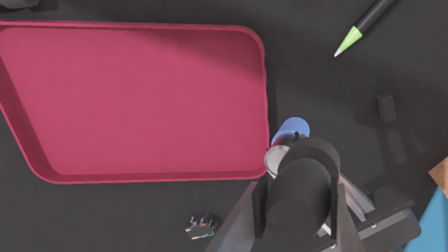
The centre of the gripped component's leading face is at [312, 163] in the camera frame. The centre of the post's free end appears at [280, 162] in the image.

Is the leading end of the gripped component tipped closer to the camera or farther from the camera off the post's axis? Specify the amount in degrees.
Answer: Closer, 1.3°
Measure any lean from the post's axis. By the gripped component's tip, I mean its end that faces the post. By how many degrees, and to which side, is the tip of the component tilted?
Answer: 3.0° to the right
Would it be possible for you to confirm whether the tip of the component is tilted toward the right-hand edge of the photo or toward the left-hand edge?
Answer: It is tilted toward the right-hand edge.
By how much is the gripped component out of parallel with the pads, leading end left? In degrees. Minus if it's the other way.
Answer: -3.3
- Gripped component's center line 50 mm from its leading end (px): [297, 206]
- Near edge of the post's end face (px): [284, 150]
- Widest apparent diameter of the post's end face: 27 px
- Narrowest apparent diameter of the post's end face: 25 px
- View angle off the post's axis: 19.1°
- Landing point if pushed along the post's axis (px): [312, 163]
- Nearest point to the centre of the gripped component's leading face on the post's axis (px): [280, 163]
